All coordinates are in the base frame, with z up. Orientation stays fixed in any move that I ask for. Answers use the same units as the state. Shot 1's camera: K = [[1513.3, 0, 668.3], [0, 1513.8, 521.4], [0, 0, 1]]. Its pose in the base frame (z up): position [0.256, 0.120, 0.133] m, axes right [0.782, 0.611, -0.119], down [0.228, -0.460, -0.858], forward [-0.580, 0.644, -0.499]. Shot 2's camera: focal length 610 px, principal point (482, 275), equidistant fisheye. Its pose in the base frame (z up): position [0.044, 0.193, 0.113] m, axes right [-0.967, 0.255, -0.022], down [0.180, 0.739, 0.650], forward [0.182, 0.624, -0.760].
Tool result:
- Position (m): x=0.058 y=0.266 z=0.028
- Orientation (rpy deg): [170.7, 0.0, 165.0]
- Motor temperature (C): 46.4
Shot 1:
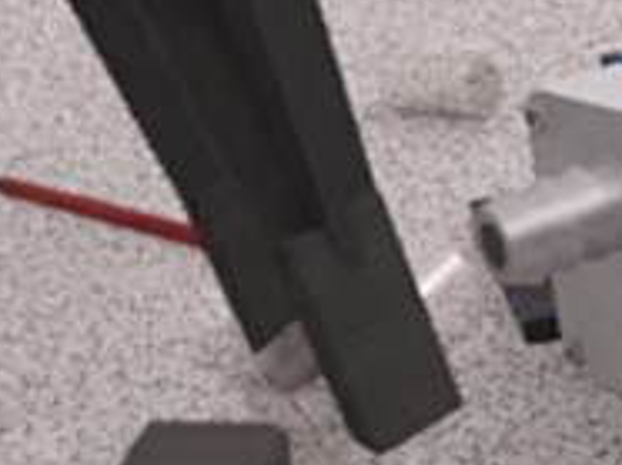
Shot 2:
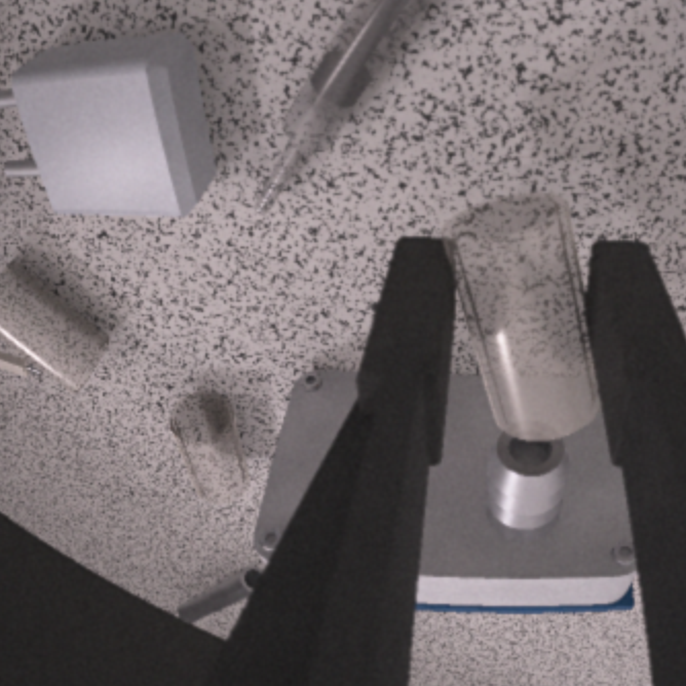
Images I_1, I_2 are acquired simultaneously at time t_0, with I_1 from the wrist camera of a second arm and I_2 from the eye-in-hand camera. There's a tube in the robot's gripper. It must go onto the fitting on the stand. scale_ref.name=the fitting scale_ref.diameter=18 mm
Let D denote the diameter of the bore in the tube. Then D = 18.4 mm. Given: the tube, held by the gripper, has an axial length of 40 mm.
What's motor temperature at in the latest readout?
46.4 C
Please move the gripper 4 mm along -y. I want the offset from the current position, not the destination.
x=0.000 y=-0.004 z=0.000
